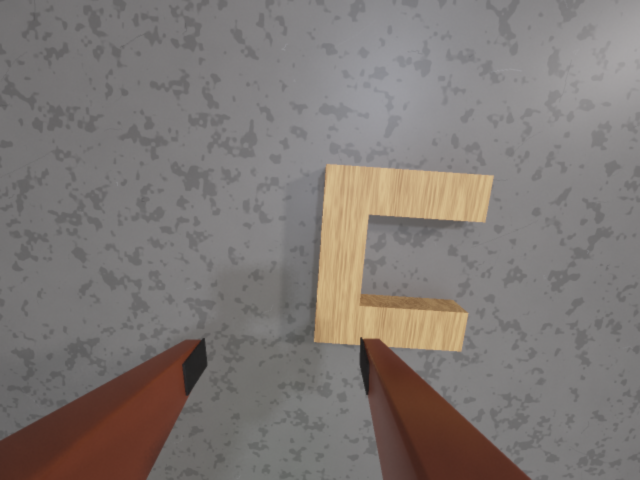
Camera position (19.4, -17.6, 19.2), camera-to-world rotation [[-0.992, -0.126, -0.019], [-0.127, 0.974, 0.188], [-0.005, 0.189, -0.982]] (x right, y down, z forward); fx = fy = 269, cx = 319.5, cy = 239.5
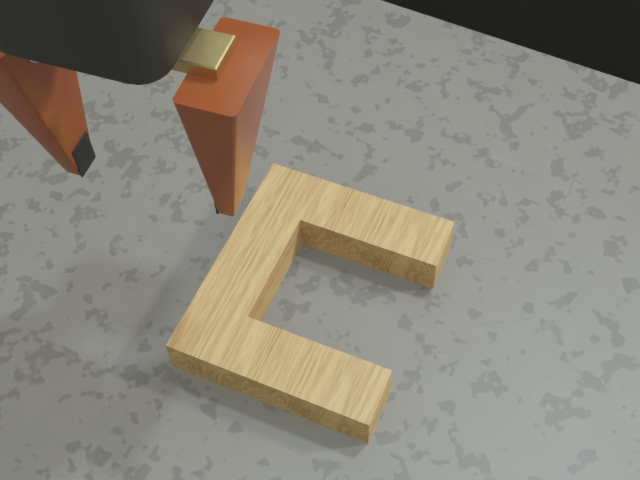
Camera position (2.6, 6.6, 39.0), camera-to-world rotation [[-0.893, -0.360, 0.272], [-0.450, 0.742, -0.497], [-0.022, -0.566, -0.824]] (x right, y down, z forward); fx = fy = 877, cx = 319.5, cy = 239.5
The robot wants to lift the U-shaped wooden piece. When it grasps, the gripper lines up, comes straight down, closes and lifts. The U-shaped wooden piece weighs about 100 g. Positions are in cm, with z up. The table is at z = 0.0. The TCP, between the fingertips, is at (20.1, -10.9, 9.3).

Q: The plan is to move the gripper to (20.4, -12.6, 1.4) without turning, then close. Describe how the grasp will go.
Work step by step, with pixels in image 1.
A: Open fingertips: (252, 259) and (343, 259)
Their height above the table: 1.4 cm
Way in: a finger hits the U-shaped wooden piece at (345, 271).
Answer: A finger hits the U-shaped wooden piece on the way in.

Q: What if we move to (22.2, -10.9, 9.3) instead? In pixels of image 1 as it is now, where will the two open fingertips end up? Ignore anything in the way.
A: (156, 345) and (309, 344)

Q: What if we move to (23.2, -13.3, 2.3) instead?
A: (206, 248) and (303, 247)

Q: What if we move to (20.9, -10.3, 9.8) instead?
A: (181, 370) and (340, 369)
